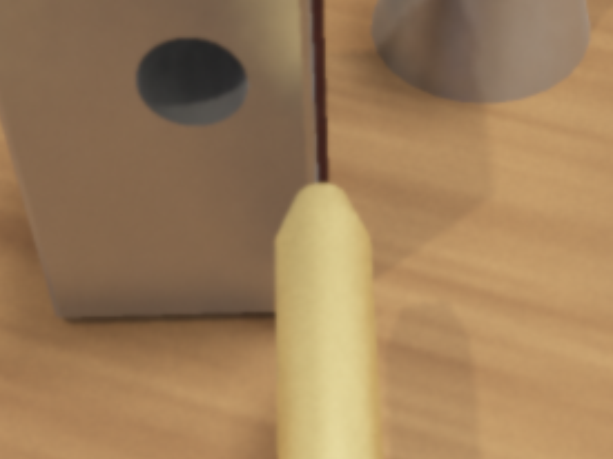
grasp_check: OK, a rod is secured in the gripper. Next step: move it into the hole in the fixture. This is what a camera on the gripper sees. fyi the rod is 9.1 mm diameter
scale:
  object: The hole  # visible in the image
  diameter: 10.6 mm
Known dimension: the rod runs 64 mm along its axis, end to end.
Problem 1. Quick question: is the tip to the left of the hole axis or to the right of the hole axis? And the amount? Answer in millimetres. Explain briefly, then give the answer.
Tip at [321, 202], hole at [192, 83]
Gap along the axis ≈ 7.9 mm
Pushed straight in, it lands at [319, 143]
Its miss has a component of 128.1 px to the right
Scale that way ≈ 10.3 px/mm
Offset = 128.1 / 10.3 = 12.4 mm
Final answer: right, 12.4 mm

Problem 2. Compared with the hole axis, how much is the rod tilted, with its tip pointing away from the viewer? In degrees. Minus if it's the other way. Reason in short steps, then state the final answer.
Tip at [321, 202]
20 mm back along its center line: [327, 369]
If it were straight, that would be at [325, 365]
The difference has a component of 3.7 px away from the viewer
At about 6.94 px/mm, that's 3.7 / 6.94 = 0.5 mm
Its tail end leans asin(0.5 / 20) = 1° that way, so its tip points toward the viewer
Final answer: -1

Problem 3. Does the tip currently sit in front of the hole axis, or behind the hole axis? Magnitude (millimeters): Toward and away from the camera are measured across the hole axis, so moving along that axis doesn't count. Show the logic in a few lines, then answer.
Tip at [321, 202], hole at [192, 83]
Gap along the axis ≈ 7.9 mm
Pushed straight in, it lands at [319, 143]
Its miss has a component of 57.2 px away from the viewer
Scale that way ≈ 7.96 px/mm
Offset = 57.2 / 7.96 = 7.2 mm
Final answer: behind, 7.2 mm
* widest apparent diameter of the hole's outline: 113 px
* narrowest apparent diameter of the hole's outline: 88 px
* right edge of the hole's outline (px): [248, 84]
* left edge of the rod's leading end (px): [294, 201]
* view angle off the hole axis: 41 degrees
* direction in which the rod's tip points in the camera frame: [-0.03, -0.87, 0.49]
